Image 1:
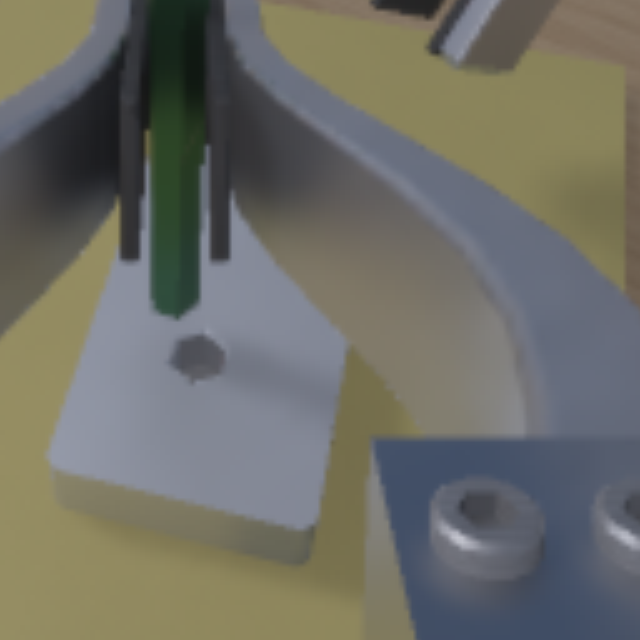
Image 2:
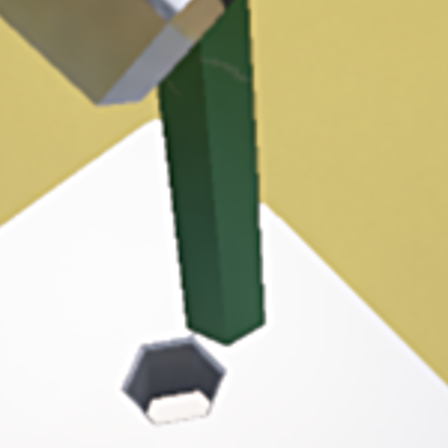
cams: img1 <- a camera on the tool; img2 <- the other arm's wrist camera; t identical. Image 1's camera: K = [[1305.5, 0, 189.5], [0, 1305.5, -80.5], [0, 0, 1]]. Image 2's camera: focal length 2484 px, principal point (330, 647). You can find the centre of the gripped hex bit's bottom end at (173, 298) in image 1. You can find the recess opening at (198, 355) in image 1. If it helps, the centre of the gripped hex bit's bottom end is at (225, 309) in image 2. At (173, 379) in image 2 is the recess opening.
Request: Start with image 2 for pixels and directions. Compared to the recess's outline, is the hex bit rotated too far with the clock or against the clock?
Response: against

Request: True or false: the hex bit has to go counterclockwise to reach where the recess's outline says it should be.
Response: False.

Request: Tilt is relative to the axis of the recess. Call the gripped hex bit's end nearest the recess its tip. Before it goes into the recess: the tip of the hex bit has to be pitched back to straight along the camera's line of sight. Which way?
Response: Toward the lens

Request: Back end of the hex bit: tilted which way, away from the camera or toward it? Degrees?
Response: Toward the camera, 1.8°

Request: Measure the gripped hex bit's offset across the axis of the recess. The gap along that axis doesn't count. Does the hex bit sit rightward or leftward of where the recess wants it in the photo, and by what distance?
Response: Rightward, 5.2 mm

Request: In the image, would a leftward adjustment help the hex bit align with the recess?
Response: Yes
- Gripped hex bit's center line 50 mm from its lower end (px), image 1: (177, 62)
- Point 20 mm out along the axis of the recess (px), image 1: (200, 280)
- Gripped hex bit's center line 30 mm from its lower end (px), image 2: (207, 104)
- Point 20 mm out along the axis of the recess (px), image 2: (152, 256)
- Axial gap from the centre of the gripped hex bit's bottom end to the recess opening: 9.9 mm
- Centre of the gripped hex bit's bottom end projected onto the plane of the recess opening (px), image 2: (232, 368)
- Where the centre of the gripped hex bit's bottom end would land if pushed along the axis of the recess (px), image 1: (173, 334)

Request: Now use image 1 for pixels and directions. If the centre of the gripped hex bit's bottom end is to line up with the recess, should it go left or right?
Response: Right

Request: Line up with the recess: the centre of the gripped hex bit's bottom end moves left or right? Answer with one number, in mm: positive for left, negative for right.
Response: -3.9
